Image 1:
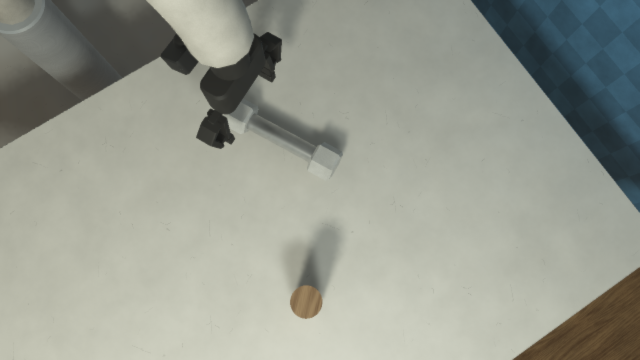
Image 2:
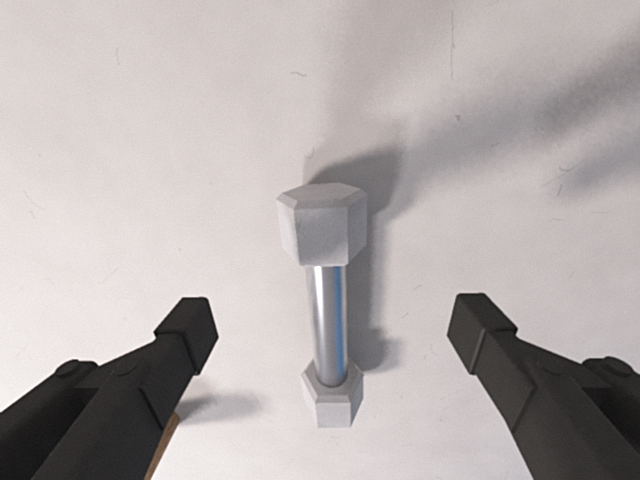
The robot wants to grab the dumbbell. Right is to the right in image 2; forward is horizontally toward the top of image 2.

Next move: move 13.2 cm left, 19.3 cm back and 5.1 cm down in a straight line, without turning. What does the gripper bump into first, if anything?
The cylinder
